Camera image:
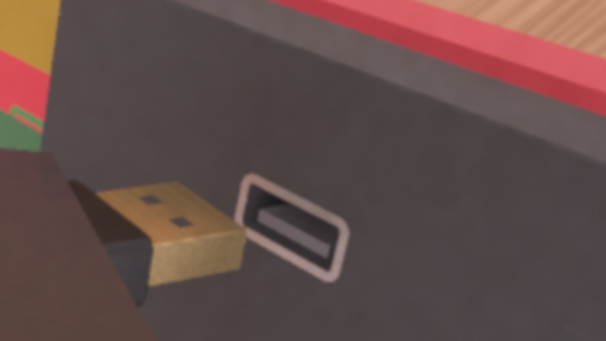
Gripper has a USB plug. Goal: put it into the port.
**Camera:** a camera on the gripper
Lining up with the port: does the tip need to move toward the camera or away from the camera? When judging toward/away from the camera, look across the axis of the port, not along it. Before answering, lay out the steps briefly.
Tip at [208, 223], port at [289, 226]
Gap along the axis ≈ 7.4 mm
Pushed straight in, it lands at [258, 213]
Its miss has a component of 26.9 px away from the camera
Scale that way ≈ 7.15 px/mm
Offset = 26.9 / 7.15 = 3.8 mm
=> toward
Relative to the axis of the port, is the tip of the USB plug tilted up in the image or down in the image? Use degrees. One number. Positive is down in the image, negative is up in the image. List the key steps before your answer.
Tip at [208, 223]
10 mm back along its center line: [126, 237]
If it were straight, that would be at [133, 238]
The difference has a component of 2.5 px up in the image
At about 10.25 px/mm, that's 2.5 / 10.25 = 0.2 mm
Its back end leans asin(0.2 / 10) = 1° that way, so its tip points down in the image
=> 1
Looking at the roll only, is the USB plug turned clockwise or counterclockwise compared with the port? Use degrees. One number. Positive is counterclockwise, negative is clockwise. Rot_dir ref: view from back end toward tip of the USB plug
-1
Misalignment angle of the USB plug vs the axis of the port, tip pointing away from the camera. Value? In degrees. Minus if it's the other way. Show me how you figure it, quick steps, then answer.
If it were straight, the USB plug would be seen about 47° from end-on
It's seen about 53° from end-on
Its back end leans 53 - 47 = 6° away from the camera, so its tip points toward the camera
=> -6
